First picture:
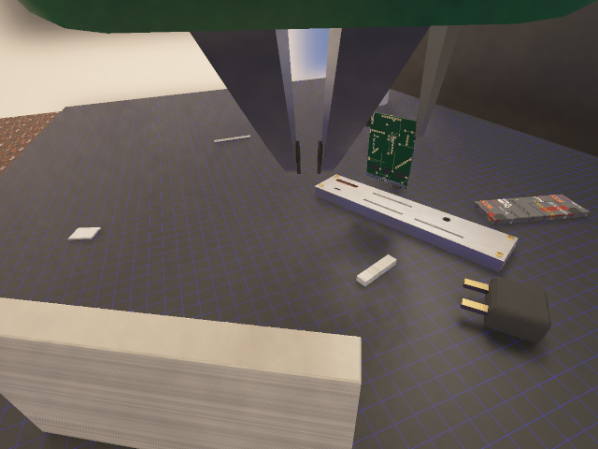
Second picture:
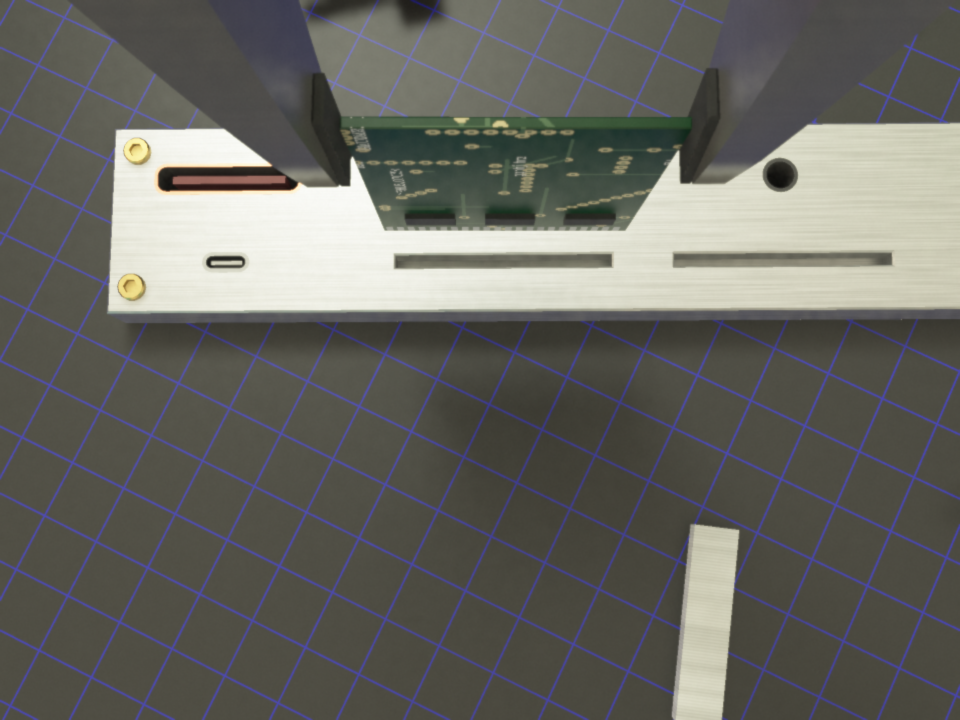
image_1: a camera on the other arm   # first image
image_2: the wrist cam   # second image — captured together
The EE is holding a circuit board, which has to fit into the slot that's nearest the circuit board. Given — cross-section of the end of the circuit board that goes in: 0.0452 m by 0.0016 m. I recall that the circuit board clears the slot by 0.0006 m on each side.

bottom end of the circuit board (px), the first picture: (385, 181)
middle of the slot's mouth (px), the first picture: (382, 206)
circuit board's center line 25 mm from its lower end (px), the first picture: (388, 158)
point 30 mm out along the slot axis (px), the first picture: (386, 180)
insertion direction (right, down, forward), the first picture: [0.04, 0.82, 0.57]
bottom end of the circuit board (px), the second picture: (504, 226)
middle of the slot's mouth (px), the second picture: (503, 260)
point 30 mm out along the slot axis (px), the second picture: (504, 224)
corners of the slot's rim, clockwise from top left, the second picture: (395, 254), (611, 253), (612, 266), (395, 267)
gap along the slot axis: 28.9 mm
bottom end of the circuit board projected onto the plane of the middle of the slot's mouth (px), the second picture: (504, 261)
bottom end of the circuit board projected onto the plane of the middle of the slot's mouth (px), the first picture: (382, 206)
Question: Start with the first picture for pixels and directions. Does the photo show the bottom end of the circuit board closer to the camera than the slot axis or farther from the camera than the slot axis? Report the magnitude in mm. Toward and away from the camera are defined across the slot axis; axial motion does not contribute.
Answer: 0.2 mm closer
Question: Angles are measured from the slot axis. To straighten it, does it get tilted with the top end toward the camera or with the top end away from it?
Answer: Top away
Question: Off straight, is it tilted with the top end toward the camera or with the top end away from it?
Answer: Top toward
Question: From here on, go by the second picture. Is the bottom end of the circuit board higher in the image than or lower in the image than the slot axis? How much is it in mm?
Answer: 0.2 mm lower
